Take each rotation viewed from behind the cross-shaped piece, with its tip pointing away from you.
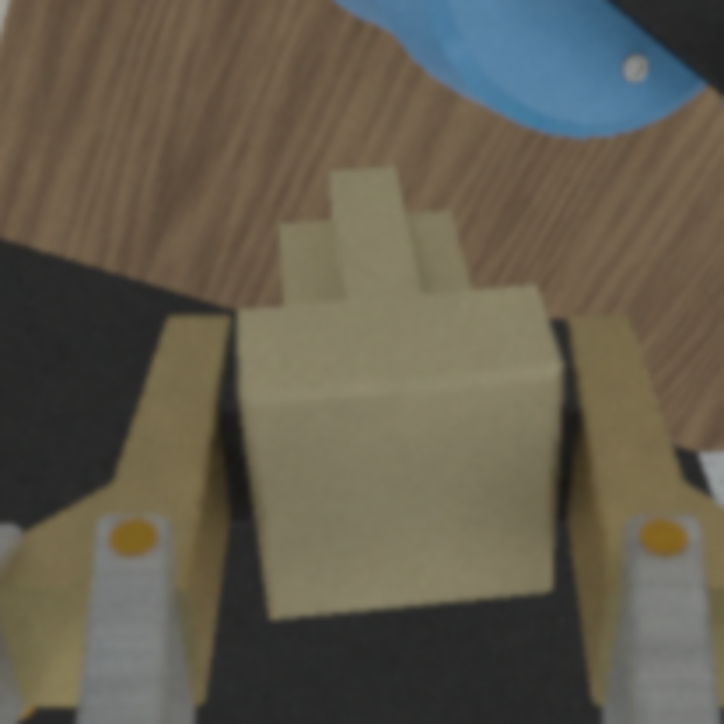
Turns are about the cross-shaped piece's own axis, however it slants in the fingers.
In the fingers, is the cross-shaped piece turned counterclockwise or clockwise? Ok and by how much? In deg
Counterclockwise, 2°
